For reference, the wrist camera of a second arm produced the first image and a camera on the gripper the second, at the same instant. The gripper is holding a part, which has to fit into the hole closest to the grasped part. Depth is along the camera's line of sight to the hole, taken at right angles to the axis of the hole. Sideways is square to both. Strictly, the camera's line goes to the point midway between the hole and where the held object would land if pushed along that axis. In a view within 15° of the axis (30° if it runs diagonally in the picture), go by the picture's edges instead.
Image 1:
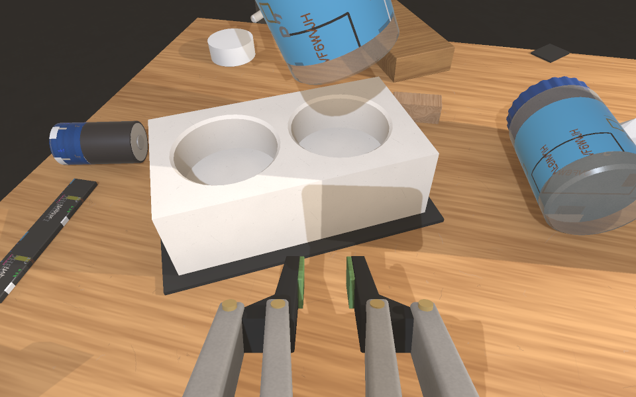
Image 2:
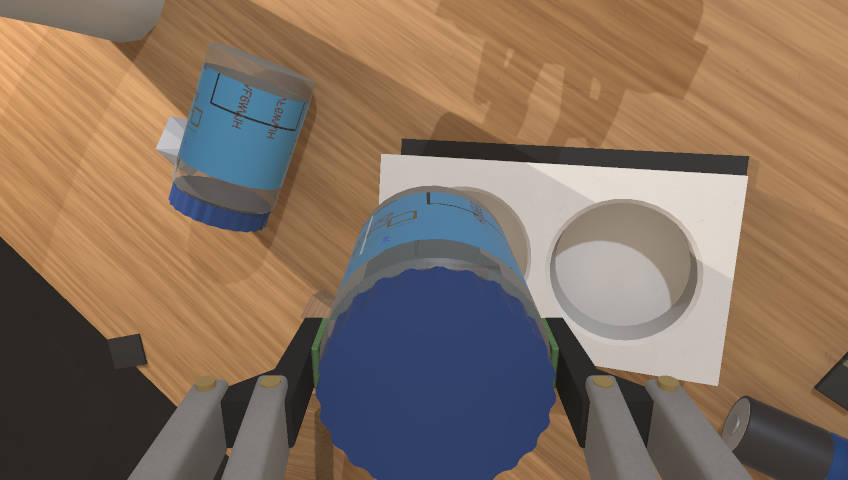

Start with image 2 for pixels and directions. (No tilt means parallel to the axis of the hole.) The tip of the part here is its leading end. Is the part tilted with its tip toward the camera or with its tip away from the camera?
It's tilted 10.7° with its tip away from the camera.
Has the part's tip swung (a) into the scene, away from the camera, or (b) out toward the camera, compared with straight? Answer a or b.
a
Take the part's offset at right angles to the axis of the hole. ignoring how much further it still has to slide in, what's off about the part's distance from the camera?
it's too close
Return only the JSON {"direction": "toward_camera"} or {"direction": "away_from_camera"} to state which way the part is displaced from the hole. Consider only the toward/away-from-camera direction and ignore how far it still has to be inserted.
{"direction": "toward_camera"}
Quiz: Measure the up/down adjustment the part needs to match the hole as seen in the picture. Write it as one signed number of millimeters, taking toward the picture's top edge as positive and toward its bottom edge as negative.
-5.1 mm
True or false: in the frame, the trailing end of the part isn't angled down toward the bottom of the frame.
False
